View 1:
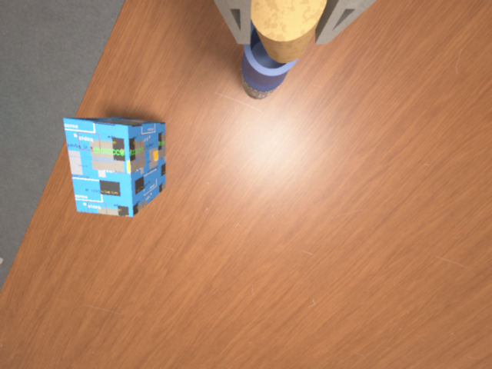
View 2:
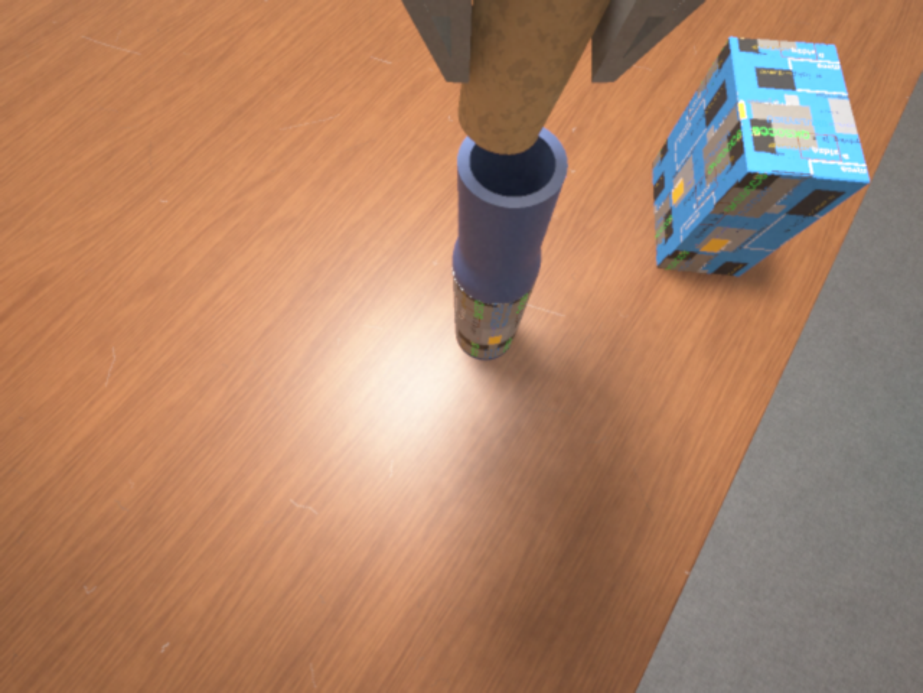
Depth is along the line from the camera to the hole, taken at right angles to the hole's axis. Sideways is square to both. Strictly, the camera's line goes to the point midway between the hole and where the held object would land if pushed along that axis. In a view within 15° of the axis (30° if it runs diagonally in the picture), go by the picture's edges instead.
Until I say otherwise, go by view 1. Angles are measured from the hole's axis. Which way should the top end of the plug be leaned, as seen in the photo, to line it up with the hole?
Right
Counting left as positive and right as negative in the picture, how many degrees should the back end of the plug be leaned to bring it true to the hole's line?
-9.8°
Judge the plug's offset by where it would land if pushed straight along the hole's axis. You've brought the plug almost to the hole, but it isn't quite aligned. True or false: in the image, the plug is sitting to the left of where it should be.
False
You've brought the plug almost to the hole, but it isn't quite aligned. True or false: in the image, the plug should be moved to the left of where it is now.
True
